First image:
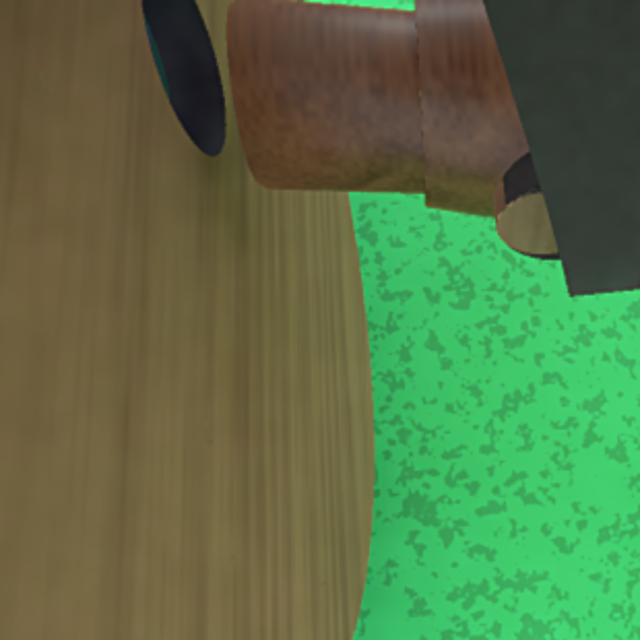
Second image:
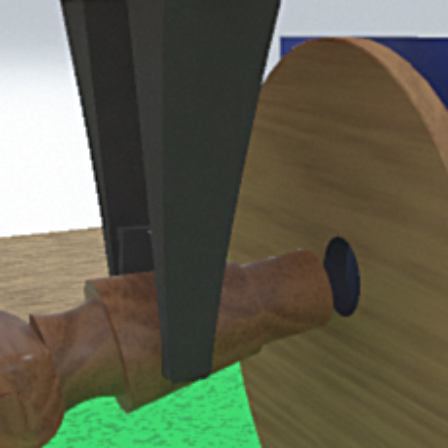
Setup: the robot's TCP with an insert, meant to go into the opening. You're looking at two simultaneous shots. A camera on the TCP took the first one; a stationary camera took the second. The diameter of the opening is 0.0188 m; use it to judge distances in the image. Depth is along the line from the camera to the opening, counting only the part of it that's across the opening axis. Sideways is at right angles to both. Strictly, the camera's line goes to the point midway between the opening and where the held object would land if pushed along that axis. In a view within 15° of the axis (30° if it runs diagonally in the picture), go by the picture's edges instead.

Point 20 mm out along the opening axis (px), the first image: (380, 49)
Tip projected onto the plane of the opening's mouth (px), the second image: (335, 284)
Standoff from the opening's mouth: 5 mm
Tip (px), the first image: (248, 97)
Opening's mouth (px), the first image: (188, 59)
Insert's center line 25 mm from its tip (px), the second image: (214, 316)
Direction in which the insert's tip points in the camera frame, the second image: [0.87, -0.28, 0.41]
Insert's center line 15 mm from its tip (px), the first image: (391, 105)
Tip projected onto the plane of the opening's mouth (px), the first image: (198, 100)
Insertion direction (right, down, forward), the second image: [0.88, -0.14, 0.46]
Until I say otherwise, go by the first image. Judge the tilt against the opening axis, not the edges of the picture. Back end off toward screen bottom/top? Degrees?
Toward screen bottom, 6.1°
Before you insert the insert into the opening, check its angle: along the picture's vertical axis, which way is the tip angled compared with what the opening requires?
Up
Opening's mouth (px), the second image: (341, 276)
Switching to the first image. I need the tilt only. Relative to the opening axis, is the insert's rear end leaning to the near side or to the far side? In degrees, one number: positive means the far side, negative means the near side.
6.0
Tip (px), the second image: (315, 287)
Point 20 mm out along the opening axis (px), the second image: (260, 286)
